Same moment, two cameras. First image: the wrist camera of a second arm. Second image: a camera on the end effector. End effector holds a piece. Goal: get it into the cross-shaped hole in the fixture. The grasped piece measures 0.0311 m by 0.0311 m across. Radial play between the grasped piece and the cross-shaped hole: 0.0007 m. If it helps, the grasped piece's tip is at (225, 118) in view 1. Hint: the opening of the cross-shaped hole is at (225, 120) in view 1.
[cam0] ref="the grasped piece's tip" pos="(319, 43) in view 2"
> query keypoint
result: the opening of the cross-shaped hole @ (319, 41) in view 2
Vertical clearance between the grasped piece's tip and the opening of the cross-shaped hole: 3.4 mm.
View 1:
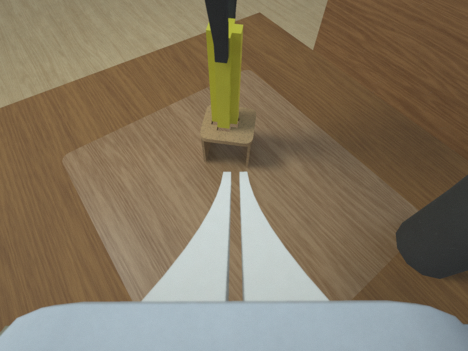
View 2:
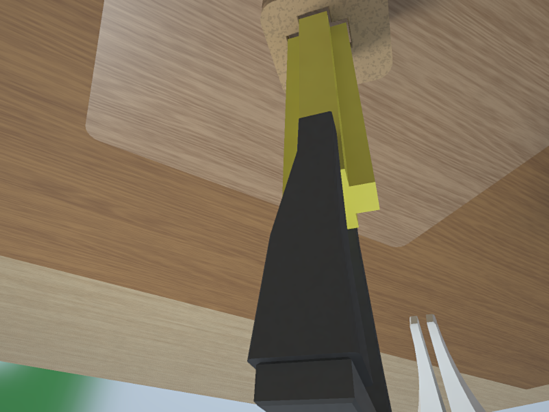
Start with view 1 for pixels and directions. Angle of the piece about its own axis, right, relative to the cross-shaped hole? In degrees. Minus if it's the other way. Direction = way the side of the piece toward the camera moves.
0.0
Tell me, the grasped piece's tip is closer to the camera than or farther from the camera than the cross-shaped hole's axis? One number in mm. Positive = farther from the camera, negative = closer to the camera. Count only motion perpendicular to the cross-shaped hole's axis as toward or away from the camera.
0.7
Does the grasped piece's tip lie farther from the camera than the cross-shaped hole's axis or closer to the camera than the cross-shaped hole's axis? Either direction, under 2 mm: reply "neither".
neither
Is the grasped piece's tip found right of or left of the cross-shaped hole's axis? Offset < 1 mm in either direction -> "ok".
ok
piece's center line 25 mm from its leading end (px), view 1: (225, 103)
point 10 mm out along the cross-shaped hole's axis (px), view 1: (225, 115)
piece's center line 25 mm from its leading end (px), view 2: (321, 68)
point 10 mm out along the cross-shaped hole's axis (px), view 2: (320, 50)
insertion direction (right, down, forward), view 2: [0.04, -0.77, 0.64]
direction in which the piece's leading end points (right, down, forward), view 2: [0.04, -0.76, 0.64]
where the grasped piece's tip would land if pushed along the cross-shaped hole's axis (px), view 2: (319, 40)
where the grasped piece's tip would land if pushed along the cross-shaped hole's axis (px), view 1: (225, 120)
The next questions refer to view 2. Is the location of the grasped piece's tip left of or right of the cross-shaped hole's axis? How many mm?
0.3 mm left
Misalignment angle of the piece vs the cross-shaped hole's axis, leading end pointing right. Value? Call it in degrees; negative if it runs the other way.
0.0
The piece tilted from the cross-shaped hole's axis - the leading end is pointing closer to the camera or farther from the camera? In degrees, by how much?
0.2° farther
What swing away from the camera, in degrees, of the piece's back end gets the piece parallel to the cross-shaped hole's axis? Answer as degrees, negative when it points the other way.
0.2
